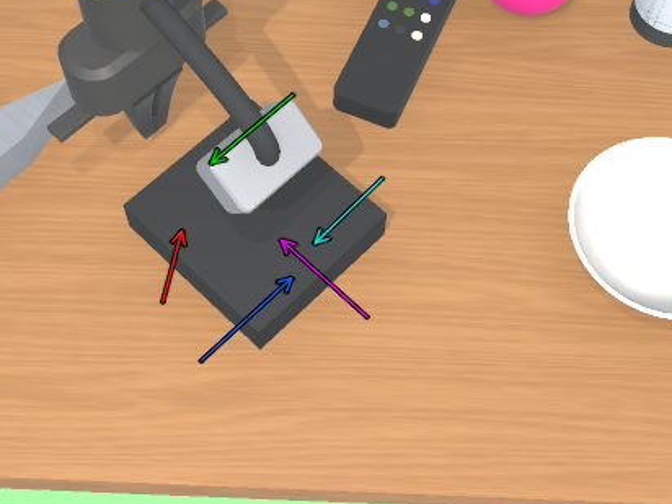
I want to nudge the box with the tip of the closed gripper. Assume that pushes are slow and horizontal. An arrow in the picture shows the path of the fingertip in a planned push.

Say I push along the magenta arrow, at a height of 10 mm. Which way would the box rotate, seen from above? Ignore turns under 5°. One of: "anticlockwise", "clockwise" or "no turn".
no turn
